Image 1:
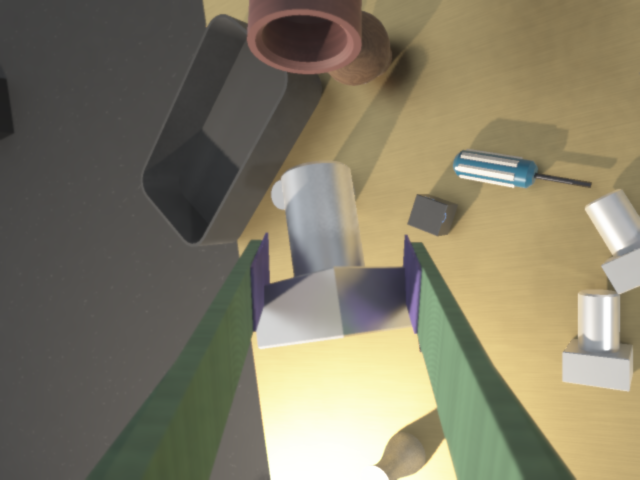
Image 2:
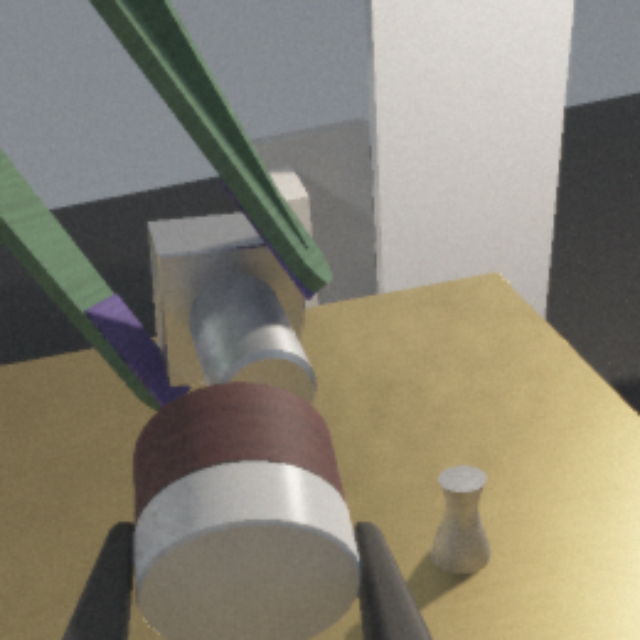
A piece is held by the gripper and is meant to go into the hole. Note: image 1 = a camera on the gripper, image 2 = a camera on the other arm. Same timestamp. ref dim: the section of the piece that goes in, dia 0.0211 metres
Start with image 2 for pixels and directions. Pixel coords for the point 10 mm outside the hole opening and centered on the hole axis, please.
[228, 418]
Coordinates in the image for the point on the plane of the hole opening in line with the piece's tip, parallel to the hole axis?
[287, 518]
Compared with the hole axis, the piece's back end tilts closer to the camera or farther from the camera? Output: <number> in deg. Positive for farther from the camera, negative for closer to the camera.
5
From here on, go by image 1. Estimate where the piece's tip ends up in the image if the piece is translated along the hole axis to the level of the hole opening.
[317, 76]
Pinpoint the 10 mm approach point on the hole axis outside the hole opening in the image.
[303, 78]
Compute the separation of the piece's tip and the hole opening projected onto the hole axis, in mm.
31.1
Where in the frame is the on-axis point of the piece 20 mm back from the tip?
[324, 235]
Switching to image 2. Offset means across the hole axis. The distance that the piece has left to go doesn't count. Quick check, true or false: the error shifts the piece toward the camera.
False
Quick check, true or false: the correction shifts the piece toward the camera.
True
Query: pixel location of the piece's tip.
[267, 399]
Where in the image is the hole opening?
[233, 460]
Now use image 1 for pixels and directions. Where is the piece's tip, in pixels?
[315, 171]
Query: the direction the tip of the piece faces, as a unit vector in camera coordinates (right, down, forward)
[-0.14, -0.98, 0.17]
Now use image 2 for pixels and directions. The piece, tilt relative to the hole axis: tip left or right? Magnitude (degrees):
7° right
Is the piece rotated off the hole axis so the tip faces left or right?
right
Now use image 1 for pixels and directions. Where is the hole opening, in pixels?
[304, 45]
